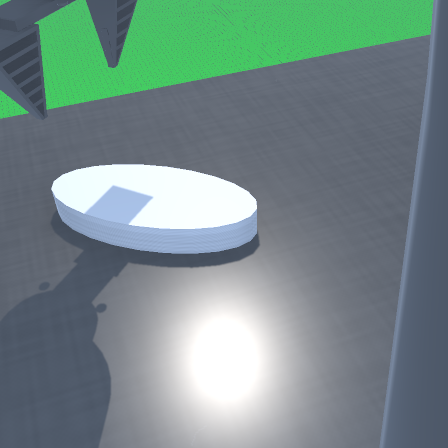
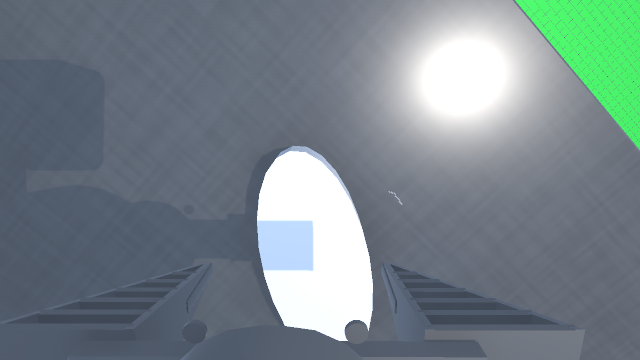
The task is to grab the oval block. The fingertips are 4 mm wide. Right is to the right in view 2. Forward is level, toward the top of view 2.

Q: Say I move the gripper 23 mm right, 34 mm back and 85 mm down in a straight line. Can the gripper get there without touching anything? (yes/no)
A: no
